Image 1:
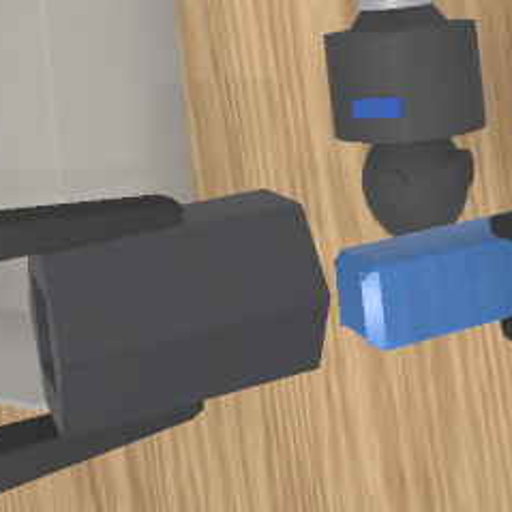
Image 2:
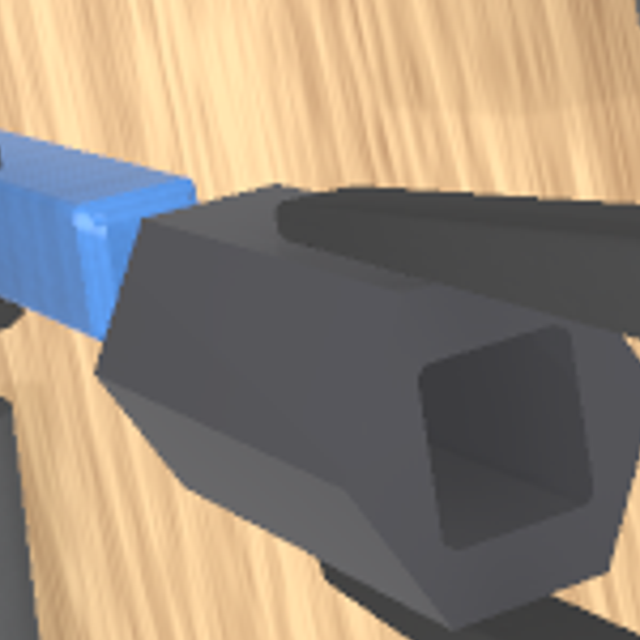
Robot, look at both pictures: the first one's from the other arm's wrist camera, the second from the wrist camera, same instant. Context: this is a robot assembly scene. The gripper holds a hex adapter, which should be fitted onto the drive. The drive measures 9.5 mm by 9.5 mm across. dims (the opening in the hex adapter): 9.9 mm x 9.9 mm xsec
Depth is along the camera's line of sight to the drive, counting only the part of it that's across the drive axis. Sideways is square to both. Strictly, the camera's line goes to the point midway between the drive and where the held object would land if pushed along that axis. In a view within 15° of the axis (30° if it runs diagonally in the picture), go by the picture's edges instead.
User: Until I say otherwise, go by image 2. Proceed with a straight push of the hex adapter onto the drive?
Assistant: No. Shift the hex adapter 3 mm toward the top of the picture and 3 mm nearer to the camera. Then slide it straight on.
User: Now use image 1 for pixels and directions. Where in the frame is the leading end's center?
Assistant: (293, 273)
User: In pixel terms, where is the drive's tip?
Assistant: (350, 301)
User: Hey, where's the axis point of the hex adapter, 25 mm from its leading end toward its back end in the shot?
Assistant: (67, 327)
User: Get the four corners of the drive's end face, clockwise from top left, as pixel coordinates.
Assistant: (331, 259), (362, 274), (370, 346), (338, 326)
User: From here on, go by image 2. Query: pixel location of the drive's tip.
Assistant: (155, 262)
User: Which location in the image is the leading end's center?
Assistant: (228, 332)
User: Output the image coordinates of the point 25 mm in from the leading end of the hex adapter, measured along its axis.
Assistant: (478, 425)
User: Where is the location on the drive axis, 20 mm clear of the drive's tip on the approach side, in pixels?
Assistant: (323, 320)
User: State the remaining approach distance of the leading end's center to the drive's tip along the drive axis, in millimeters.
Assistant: 6 mm
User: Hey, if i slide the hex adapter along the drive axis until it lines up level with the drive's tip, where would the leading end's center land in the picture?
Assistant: (182, 315)
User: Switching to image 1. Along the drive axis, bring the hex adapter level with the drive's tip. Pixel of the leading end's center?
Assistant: (340, 262)
